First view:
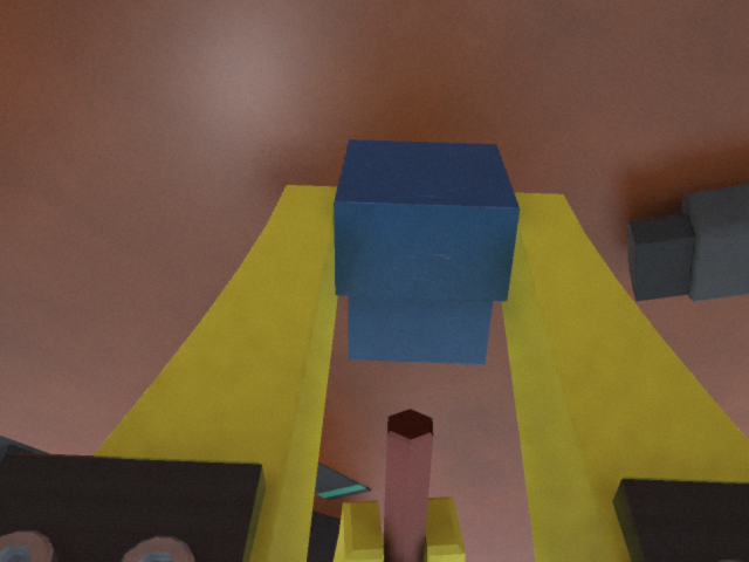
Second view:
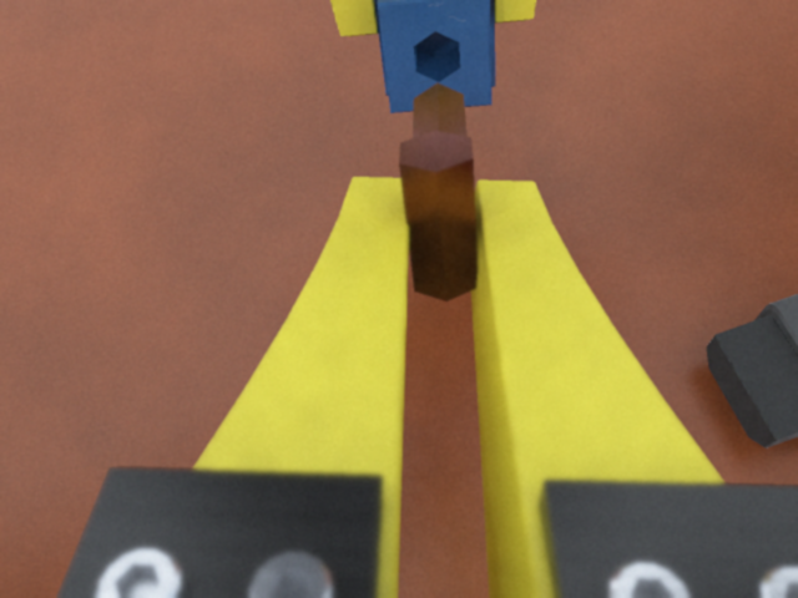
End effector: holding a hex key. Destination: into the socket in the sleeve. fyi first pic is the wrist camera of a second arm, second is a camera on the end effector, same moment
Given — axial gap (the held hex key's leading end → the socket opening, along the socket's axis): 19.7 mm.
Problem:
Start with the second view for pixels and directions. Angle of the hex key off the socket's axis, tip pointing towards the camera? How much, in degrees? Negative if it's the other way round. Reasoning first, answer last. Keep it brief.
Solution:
If it were straight, the hex key would be seen about 26° from end-on
It's seen about 26° from end-on
Its back end leans 26 - 26 = 0°
Answer: 0
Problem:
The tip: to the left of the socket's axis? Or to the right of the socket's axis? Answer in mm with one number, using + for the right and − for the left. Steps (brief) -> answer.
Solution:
Tip at (439, 108), socket at (437, 57)
Gap along the axis ≈ 19.7 mm
Pushed straight in, it lands at (437, 57)
Its miss has a component of 0.6 px to the right
Scale that way ≈ 5.81 px/mm
Offset = 0.6 / 5.81 = 0.1 mm
Answer: +0.1
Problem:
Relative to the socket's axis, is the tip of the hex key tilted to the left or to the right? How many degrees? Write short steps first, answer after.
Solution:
Tip at (439, 108)
30 mm back along its center line: (442, 220)
If it were straight, that would be at (442, 220)
The difference has a component of 0.2 px to the left
At about 8.4 px/mm, that's 0.2 / 8.4 = 0.0 mm
Its back end leans asin(0.0 / 30) = 0° that way
Answer: 0°
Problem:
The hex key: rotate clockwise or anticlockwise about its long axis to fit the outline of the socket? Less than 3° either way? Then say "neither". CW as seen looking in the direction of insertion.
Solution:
neither
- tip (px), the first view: (410, 423)
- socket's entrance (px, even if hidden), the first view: (415, 323)
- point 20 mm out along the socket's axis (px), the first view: (409, 425)
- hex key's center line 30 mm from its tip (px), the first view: (403, 545)
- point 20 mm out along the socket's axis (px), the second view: (438, 109)
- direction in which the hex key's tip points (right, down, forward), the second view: [0.02, -0.65, 0.76]
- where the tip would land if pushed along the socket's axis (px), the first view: (416, 323)
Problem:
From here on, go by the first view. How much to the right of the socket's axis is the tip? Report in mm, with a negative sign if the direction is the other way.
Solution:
+0.1
